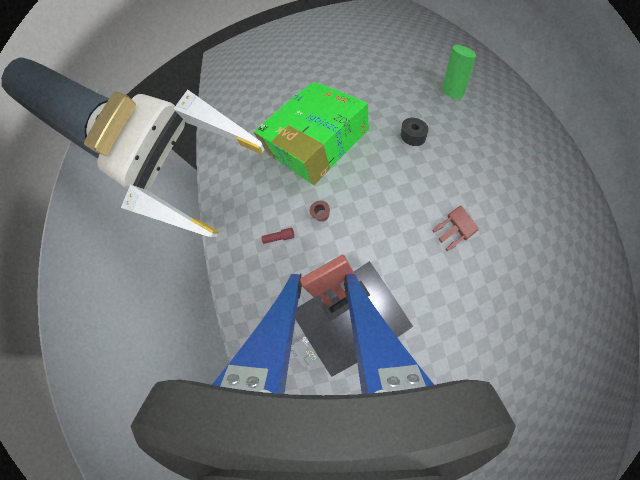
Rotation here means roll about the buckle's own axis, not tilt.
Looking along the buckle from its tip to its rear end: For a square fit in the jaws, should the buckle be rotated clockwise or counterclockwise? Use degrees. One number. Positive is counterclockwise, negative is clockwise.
+22.5
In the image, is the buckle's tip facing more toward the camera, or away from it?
away
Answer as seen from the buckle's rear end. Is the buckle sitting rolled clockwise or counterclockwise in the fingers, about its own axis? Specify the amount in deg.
22.5 degrees counterclockwise
